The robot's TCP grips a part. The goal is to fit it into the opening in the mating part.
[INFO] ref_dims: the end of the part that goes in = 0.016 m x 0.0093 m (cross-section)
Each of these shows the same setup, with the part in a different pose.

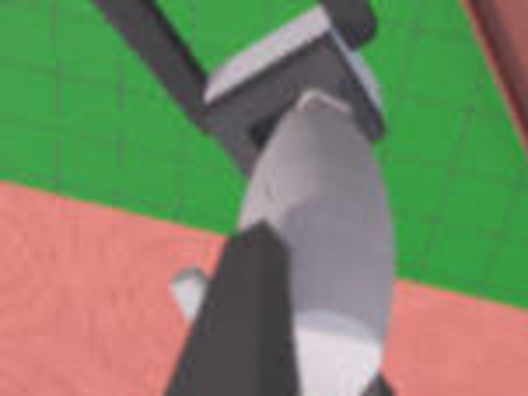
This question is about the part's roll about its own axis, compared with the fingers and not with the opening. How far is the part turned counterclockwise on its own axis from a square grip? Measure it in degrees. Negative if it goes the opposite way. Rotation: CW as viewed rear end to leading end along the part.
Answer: 30
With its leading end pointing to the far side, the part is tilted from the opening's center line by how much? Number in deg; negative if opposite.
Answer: 0
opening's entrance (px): (294, 128)

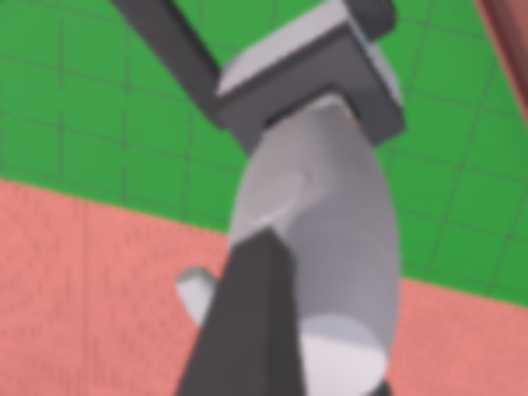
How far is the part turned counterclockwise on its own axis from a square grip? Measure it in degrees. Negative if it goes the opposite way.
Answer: 0
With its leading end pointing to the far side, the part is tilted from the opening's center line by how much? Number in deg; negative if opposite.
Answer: 0
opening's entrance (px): (311, 122)

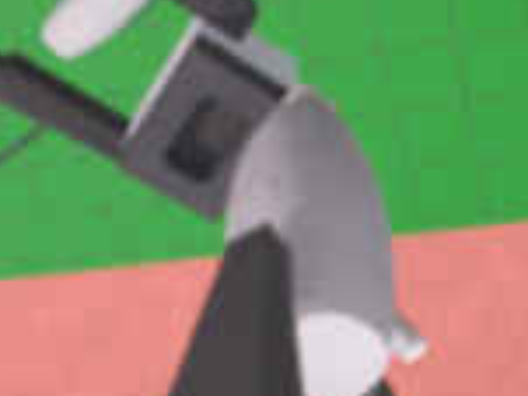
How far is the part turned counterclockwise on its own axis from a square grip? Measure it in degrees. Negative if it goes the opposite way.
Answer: 20
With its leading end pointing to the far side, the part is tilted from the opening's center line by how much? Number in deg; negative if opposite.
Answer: -1
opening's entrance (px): (205, 141)

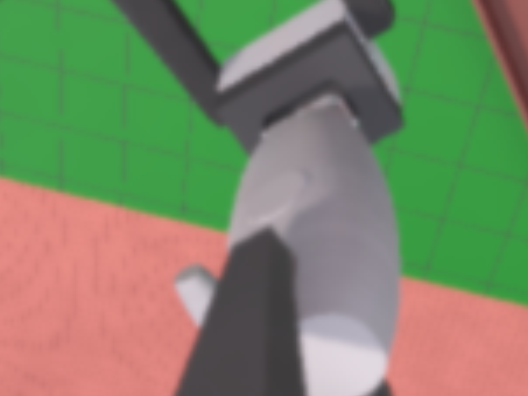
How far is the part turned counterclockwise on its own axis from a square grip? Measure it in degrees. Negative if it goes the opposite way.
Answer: 0
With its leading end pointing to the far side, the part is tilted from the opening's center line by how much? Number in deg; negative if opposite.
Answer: 0
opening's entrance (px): (310, 118)

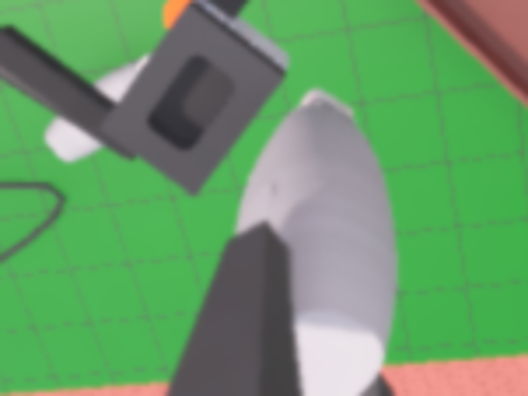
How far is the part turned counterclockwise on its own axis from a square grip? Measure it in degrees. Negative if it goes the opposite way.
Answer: 25
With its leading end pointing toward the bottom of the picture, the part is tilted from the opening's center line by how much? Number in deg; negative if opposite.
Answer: -12
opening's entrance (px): (190, 104)

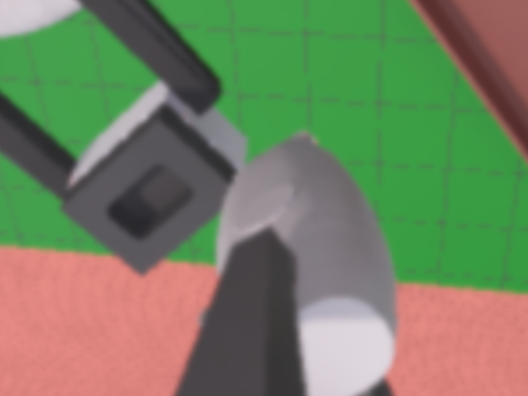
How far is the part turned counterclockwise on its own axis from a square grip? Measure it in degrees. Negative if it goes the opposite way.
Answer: 0
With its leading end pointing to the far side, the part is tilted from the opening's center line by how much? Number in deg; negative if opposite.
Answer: 9
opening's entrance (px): (149, 203)

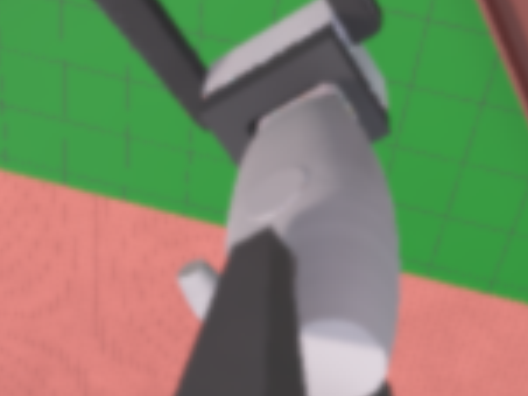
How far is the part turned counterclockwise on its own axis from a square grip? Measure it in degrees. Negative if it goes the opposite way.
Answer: 0
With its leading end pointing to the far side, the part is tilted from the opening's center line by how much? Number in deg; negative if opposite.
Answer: -2
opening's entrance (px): (295, 124)

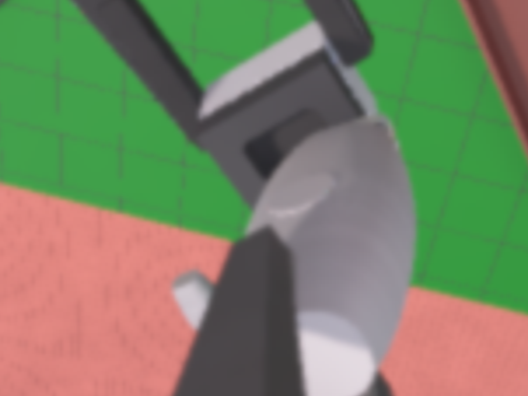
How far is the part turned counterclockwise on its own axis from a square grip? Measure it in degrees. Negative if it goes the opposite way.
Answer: -8
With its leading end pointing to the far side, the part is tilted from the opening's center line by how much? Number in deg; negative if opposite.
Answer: 3
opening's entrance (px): (289, 145)
